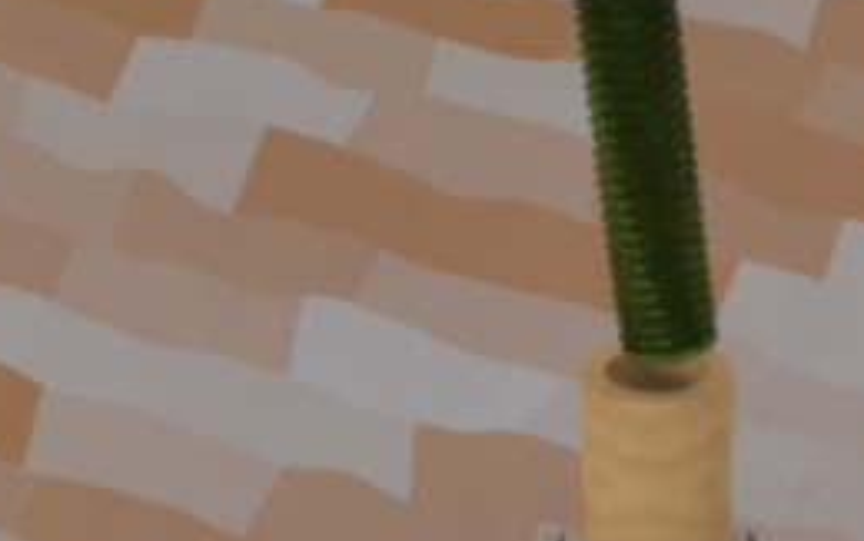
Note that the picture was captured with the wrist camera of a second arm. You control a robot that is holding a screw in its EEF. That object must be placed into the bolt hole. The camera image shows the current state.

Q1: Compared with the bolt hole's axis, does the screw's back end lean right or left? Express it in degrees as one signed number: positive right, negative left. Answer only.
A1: -7

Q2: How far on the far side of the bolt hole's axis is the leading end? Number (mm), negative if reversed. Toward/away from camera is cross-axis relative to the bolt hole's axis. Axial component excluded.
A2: -1
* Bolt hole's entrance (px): x=656, y=370
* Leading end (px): x=669, y=344
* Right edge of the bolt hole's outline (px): x=709, y=370
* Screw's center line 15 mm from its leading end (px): x=646, y=165
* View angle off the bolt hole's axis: 65°
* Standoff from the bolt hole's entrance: 3 mm
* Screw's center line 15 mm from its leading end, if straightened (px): x=670, y=164
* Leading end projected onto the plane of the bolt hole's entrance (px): x=669, y=375
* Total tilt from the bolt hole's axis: 7°
